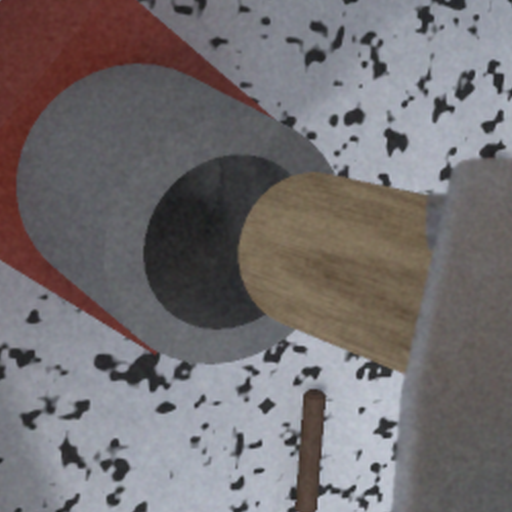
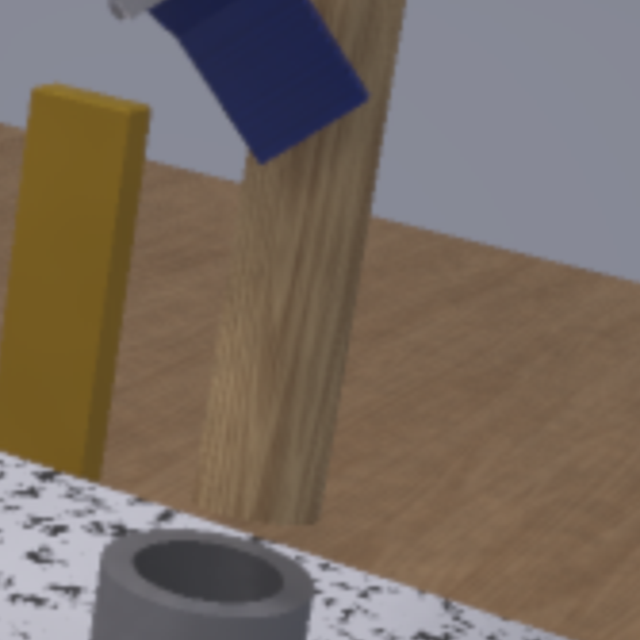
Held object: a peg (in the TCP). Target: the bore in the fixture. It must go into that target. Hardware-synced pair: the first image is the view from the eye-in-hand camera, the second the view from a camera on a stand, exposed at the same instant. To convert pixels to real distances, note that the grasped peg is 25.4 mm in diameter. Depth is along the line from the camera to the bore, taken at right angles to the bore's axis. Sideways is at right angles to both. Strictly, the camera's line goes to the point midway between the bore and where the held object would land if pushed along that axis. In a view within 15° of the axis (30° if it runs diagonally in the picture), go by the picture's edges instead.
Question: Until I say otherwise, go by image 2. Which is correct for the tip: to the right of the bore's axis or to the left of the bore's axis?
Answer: right
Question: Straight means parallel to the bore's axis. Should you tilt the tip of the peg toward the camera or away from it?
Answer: away
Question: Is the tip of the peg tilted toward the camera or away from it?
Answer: toward
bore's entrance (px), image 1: x=232, y=243
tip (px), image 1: x=313, y=251
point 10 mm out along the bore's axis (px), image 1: x=261, y=263
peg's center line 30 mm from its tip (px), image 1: x=408, y=280
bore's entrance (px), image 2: x=208, y=570
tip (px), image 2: x=255, y=510
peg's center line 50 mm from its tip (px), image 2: x=296, y=258
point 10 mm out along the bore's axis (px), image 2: x=215, y=524
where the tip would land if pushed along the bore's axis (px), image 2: x=244, y=576
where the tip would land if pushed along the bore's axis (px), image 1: x=270, y=224
